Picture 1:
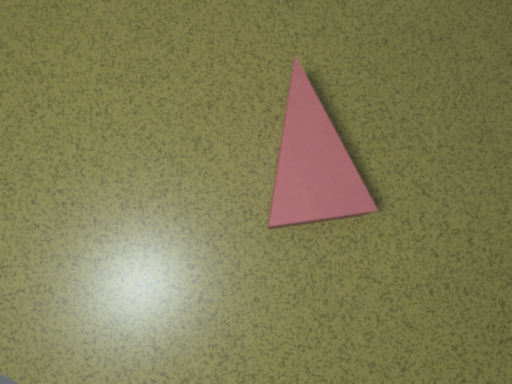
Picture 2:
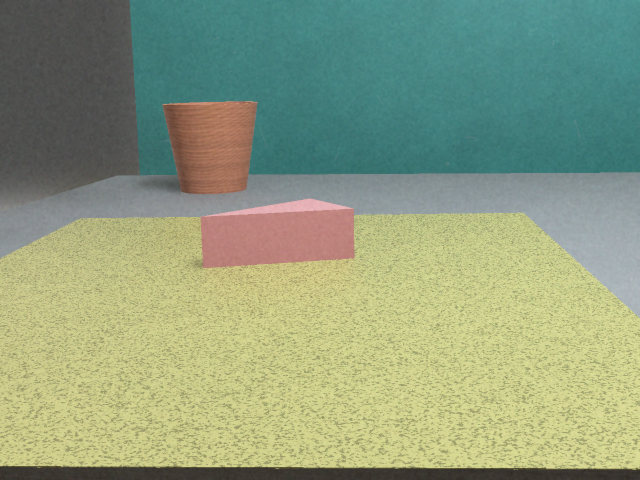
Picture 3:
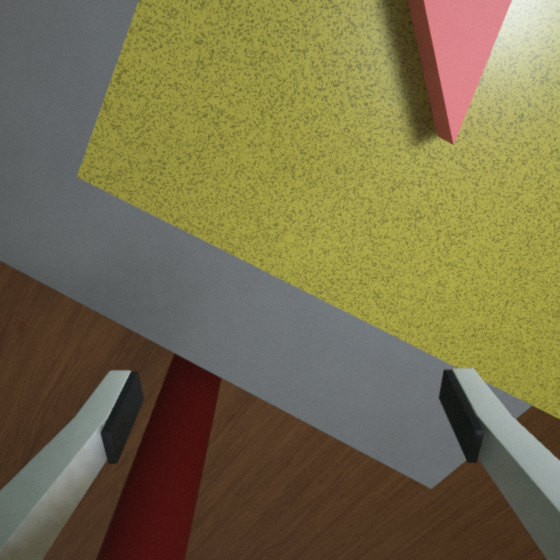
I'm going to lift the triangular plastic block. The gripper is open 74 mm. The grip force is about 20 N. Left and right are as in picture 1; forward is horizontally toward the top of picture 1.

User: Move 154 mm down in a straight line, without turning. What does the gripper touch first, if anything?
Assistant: Nothing
